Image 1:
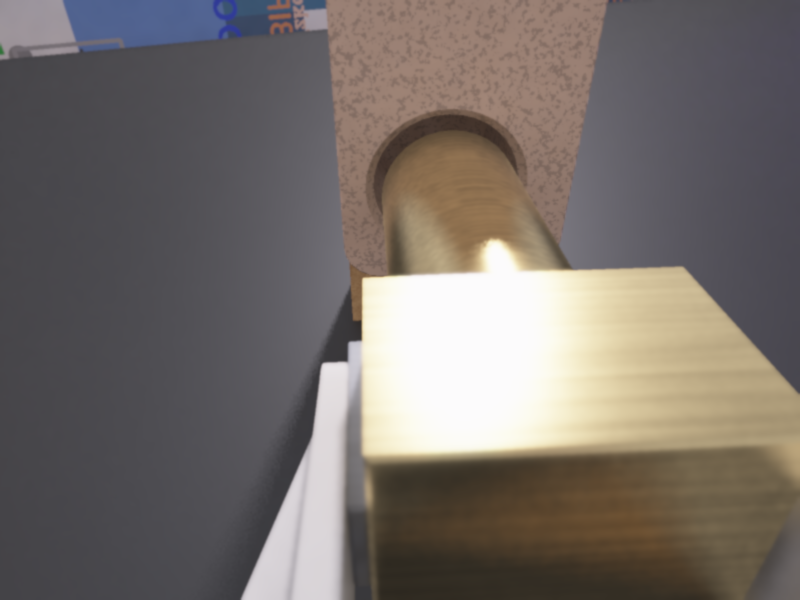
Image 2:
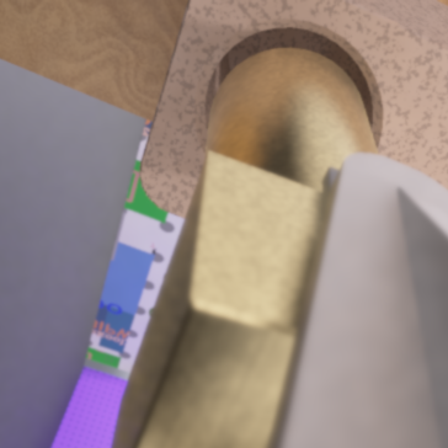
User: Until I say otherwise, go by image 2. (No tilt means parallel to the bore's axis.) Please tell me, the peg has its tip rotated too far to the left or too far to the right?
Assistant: Too far to the left.
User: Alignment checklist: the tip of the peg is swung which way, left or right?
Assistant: left
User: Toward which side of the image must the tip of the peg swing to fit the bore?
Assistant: Right
